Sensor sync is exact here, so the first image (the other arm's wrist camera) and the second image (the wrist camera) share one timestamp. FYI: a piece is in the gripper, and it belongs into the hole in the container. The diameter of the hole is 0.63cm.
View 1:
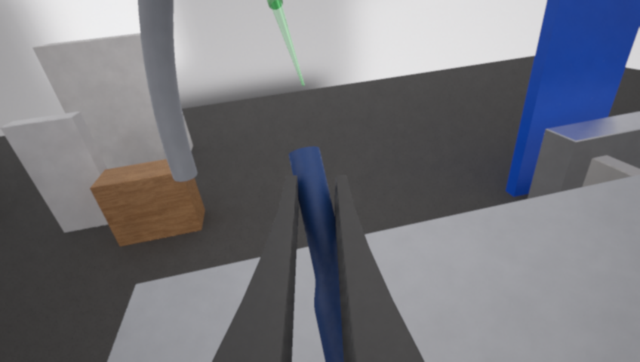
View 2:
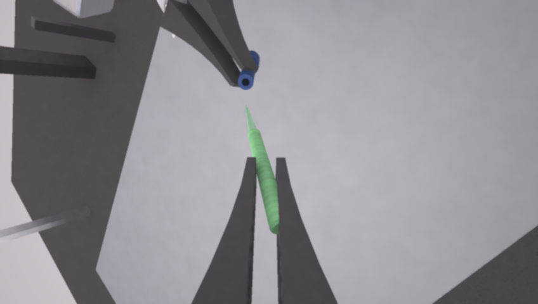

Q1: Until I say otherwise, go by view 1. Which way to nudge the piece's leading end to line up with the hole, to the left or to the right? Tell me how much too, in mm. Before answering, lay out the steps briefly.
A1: Leading end at [303, 85], hole at [304, 151]
Gap along the axis ≈ 29.6 mm
Pushed straight in, it lands at [318, 152]
Its miss has a component of 14.2 px to the right
Scale that way ≈ 2.51 px/mm
Offset = 14.2 / 2.51 = 5.7 mm
Answer: Left, 5.7 mm
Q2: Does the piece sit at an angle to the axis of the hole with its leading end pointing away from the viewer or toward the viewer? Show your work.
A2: Leading end at [303, 85]
30 mm back along its center line: [284, 30]
If it were straight, that would be at [288, 22]
The difference has a component of 6.0 px away from the viewer
At about 1.42 px/mm, that's 6.0 / 1.42 = 4.2 mm
Its back end leans asin(4.2 / 30) = 8° that way, so its leading end points toward the viewer
Answer: Toward
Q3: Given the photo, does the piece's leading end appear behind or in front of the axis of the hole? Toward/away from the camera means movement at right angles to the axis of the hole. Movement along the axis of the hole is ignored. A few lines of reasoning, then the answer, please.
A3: View 1: leading end at [303, 85], hole at [304, 151]
View 2: leading end at [246, 105], hole at [245, 82]
Let g be the gap along the axis, d the offset away from view 1's camera, and s the offset to the right in view 1
s ≈ 5.7 mm
In view 1 it looks 27.2 mm out along the axis: 0.97 g - 0.25 d + 0.01 s = 27.2
In view 2 it looks 4.2 mm across the axis (right is positive): 0.96 d - 0.3 s = 4.2
Solving: g = 29.6 mm, d = 6.2 mm
Answer: Behind
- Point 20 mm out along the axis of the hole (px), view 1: [293, 104]
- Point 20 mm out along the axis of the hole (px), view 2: [243, 89]
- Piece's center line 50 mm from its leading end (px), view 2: [255, 137]
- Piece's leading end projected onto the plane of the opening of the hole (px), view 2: [248, 92]
